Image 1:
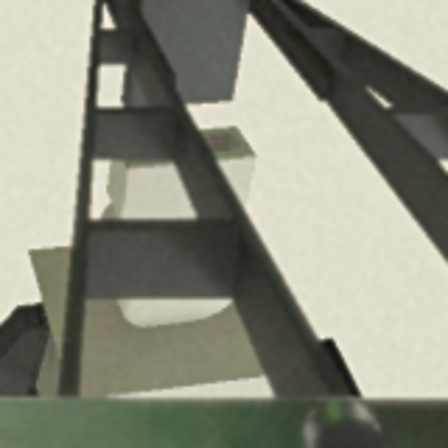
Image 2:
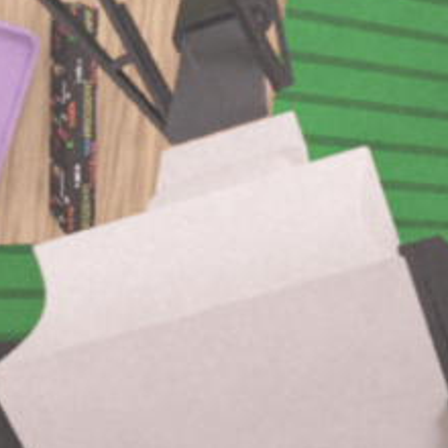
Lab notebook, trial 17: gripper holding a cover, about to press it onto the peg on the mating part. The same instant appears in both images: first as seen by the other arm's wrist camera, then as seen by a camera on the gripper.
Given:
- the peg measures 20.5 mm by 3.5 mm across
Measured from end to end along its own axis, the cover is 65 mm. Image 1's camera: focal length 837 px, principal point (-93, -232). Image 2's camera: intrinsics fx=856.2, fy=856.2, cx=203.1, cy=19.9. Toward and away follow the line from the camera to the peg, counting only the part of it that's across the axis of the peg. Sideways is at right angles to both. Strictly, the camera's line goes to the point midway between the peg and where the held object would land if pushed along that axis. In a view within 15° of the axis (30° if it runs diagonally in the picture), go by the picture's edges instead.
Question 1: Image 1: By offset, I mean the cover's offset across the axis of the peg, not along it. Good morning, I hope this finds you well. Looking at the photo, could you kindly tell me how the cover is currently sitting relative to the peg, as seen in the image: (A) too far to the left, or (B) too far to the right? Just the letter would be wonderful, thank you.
B
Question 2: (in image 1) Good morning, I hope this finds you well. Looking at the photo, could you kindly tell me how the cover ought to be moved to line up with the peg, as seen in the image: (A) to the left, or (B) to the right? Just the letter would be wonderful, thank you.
A
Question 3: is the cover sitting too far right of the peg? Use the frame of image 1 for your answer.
yes
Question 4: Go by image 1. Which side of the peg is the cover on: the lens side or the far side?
the far side
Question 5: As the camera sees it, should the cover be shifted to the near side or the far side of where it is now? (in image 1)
the near side
